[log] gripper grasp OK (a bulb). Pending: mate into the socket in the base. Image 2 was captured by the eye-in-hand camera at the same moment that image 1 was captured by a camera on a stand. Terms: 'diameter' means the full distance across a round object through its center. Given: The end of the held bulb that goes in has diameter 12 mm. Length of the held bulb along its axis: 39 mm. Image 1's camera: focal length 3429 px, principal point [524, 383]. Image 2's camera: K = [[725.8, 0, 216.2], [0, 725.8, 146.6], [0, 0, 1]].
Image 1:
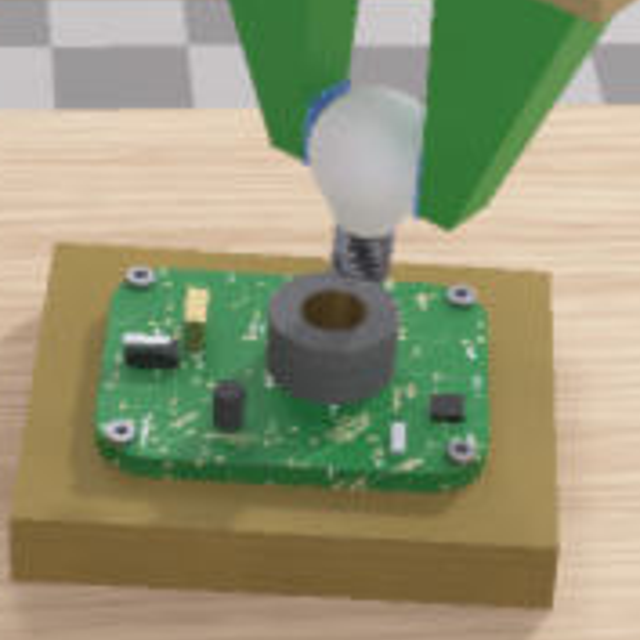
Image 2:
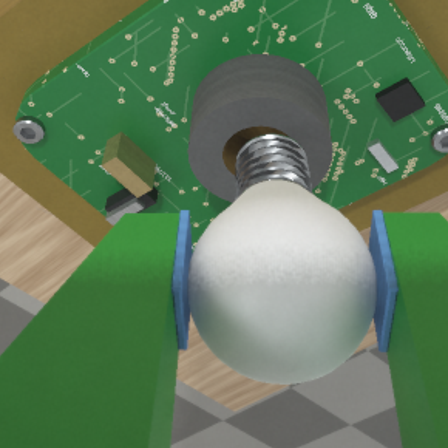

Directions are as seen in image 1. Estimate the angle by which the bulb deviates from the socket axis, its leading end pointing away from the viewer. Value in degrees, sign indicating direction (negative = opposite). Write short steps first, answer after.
If it were straight, the bulb would be seen about 54° from end-on
It's seen about 55° from end-on
Its rear end leans 55 - 54 = 1° away from the viewer, so its leading end points toward the viewer
Answer: -1

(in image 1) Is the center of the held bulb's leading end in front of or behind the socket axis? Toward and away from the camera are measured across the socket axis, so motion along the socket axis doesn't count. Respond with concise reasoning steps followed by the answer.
Image 1: leading end at [359, 270], socket at [334, 310]
Image 2: leading end at [271, 161], socket at [259, 155]
Let g be the gap along the axis, d the offset away from image 1's camera, and s the offset to the right in image 1
s ≈ 4.5 mm
In image 1 it looks 7.9 mm out along the axis: 0.8 g + 0.6 d = 7.9
In image 2 it looks 1.0 mm out along the axis: 0.66 g - 0.62 d - 0.43 s = 1.0
Solving: g = 7.5 mm, d = 3.2 mm
Answer: Behind

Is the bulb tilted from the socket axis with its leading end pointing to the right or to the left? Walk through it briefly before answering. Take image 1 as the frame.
Leading end at [359, 270]
30 mm back along its center line: [377, 139]
If it were straight, that would be at [368, 141]
The difference has a component of 8.8 px to the right
At about 5.36 px/mm, that's 8.8 / 5.36 = 1.6 mm
Its rear end leans asin(1.6 / 30) = 3° that way, so its leading end points to the left
Answer: Left

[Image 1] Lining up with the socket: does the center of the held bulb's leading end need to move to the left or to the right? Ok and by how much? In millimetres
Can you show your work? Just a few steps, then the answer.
Leading end at [359, 270], socket at [334, 310]
Gap along the axis ≈ 7.5 mm
Pushed straight in, it lands at [357, 301]
Its miss has a component of 23.2 px to the right
Scale that way ≈ 5.19 px/mm
Offset = 23.2 / 5.19 = 4.5 mm
Answer: 4.5 mm left
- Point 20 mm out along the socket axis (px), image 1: [339, 226]
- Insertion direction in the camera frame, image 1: [-0.08, 0.78, 0.62]
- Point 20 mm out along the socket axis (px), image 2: [261, 240]
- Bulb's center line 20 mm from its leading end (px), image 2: [278, 248]
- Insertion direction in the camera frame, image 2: [0.04, -0.65, 0.76]
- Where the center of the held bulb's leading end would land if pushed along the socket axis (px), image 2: [270, 132]

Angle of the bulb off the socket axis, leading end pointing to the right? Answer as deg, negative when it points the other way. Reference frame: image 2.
-2
